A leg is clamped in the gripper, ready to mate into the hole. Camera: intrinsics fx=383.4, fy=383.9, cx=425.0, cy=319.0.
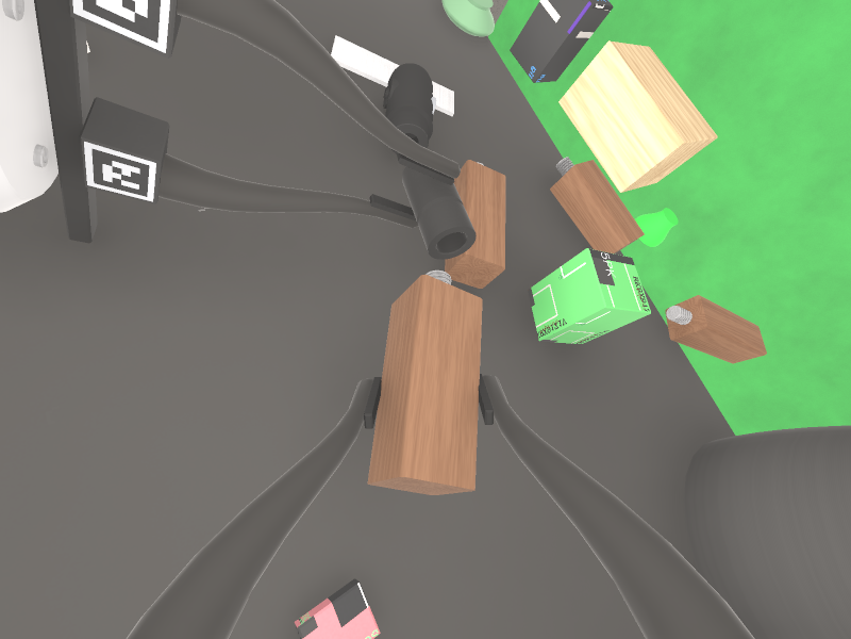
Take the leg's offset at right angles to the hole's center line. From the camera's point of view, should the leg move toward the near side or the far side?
Toward the near side.
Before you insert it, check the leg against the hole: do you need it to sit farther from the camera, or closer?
Closer
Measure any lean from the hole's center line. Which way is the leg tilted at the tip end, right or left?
Right
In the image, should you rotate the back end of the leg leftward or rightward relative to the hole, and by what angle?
Rightward, 19.4°
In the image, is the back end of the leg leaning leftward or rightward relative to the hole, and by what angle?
Leftward, 19.4°
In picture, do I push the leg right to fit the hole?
Yes
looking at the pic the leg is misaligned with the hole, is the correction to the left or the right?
to the right
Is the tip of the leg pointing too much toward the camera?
No
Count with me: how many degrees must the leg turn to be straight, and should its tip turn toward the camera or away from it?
11.5 degrees, toward the camera.
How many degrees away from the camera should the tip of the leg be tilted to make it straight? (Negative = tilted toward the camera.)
-11.5°
